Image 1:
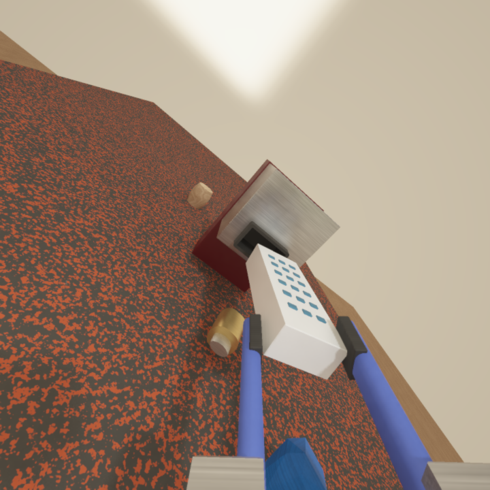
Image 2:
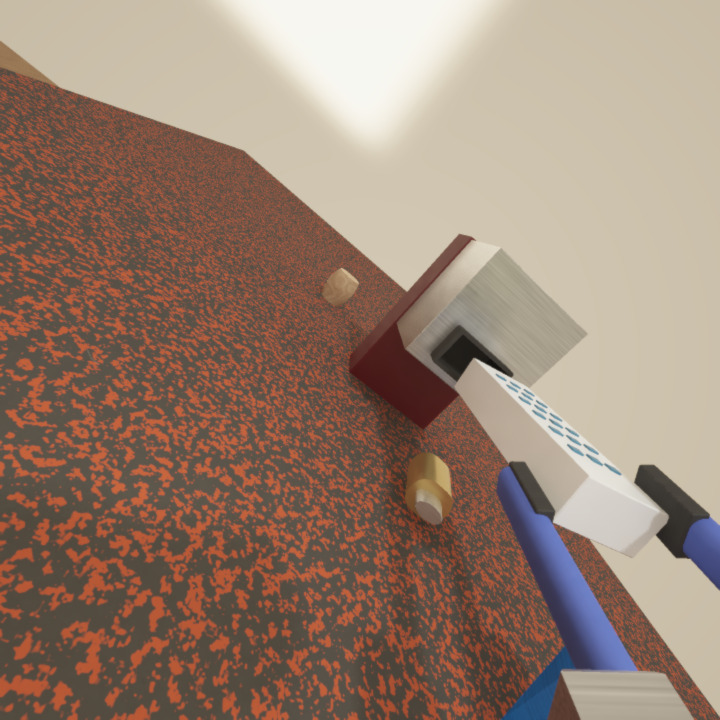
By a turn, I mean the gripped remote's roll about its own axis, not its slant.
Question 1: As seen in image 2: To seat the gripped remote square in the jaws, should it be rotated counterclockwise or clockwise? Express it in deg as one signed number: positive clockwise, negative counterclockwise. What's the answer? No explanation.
-28

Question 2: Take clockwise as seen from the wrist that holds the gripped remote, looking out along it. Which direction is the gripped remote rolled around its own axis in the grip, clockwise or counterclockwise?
clockwise

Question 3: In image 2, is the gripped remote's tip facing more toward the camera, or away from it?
away

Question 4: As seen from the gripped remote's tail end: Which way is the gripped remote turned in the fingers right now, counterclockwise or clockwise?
clockwise

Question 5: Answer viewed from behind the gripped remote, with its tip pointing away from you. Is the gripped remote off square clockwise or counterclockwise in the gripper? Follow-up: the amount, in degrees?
28° clockwise

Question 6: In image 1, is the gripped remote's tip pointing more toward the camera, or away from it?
away
